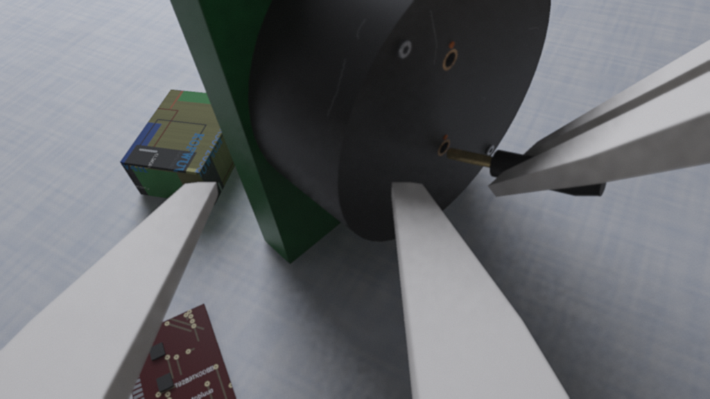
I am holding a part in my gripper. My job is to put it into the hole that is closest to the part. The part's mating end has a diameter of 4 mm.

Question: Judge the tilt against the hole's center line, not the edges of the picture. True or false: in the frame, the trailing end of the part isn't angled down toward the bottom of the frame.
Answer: True
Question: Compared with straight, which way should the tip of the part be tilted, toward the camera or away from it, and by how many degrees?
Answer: Toward the camera, 5°
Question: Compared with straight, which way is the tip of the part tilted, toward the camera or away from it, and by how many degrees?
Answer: Away from the camera, 5°
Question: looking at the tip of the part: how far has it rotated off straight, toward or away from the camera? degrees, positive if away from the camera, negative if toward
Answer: +5°
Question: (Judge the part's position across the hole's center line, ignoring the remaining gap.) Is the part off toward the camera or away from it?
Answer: away
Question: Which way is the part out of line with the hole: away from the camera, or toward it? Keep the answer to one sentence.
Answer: It is out of line away from the camera.
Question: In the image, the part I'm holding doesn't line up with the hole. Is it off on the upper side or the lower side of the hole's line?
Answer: lower
